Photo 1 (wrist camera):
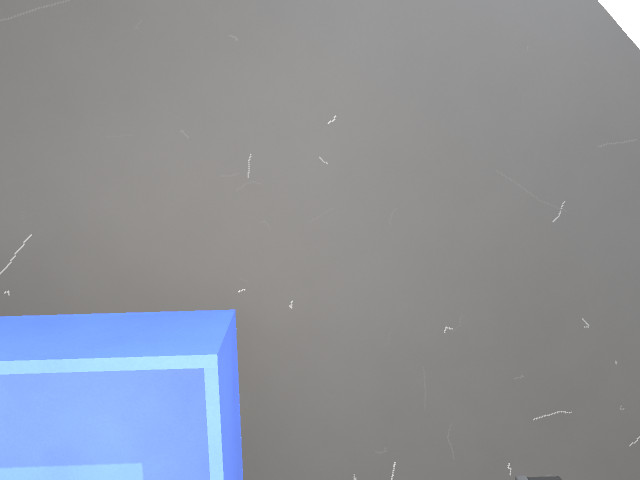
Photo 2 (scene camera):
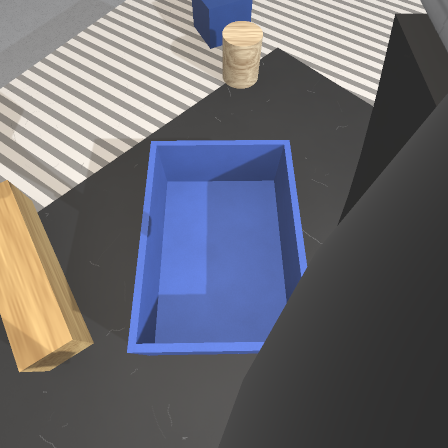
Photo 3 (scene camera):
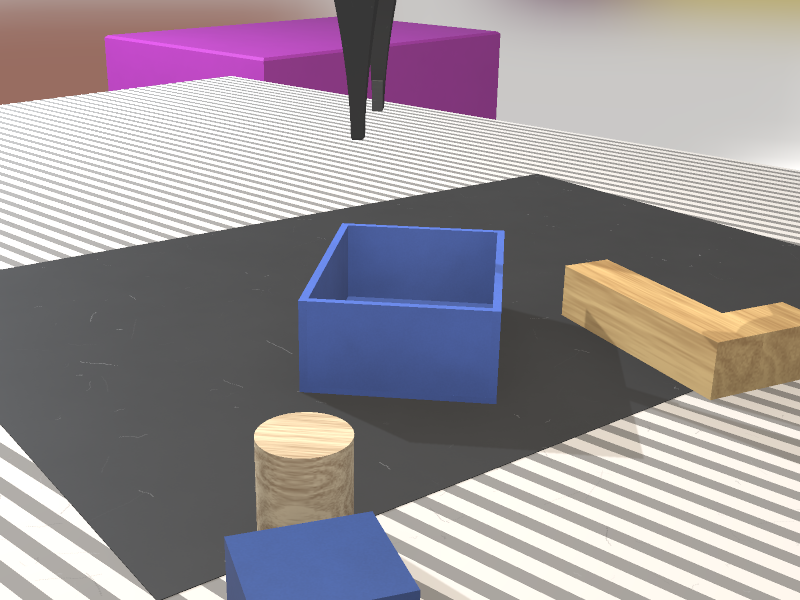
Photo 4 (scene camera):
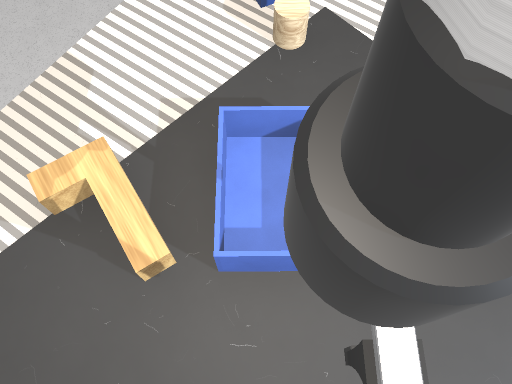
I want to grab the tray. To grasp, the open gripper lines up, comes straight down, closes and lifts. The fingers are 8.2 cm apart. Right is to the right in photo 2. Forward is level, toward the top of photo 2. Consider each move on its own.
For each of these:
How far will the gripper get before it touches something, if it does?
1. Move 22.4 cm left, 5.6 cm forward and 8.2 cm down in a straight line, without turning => About 20.9 cm
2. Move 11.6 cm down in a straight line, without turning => About 9.8 cm
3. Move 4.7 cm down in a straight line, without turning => All the way
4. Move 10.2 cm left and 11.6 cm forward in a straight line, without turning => All the way
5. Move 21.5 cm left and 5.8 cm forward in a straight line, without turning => All the way
